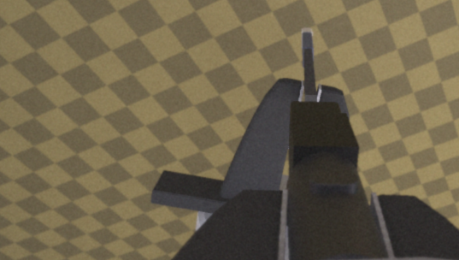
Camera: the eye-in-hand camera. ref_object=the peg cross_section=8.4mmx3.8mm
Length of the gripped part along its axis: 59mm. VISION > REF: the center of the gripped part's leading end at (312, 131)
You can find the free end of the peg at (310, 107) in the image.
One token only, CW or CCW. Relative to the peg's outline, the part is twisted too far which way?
CW
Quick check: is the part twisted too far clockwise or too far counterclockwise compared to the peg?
clockwise
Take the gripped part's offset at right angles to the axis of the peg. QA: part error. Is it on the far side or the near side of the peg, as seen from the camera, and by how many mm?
Near side, 4.1 mm
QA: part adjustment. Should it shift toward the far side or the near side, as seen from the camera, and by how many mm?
Far side, 4.1 mm
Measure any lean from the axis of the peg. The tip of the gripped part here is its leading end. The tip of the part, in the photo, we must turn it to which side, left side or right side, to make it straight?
right
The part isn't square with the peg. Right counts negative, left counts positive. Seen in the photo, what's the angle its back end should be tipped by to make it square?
3°
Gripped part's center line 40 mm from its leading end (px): (329, 222)
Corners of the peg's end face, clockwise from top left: (304, 94), (316, 94), (316, 119), (305, 119)
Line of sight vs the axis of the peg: 21°
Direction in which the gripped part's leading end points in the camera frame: [-0.06, -0.37, 0.93]
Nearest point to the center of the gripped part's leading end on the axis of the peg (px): (313, 146)
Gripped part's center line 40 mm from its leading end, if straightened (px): (318, 222)
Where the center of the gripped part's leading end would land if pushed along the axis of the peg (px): (310, 95)
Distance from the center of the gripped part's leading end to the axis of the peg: 4.1 mm
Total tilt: 3°
